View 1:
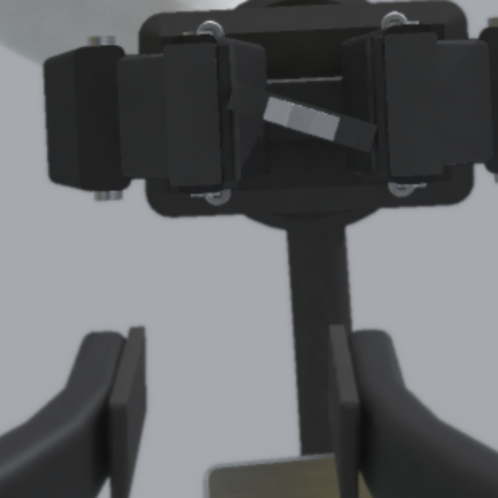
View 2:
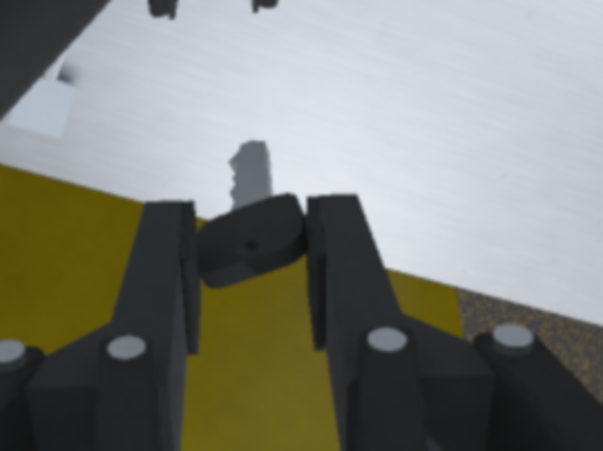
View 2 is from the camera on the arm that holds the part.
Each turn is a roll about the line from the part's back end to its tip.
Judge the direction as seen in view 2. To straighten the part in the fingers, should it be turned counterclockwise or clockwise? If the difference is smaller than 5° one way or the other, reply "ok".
Clockwise
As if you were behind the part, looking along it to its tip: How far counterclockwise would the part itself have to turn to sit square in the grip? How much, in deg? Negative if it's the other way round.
-20
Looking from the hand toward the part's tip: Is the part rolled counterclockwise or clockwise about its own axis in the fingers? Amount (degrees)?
Counterclockwise, 20°
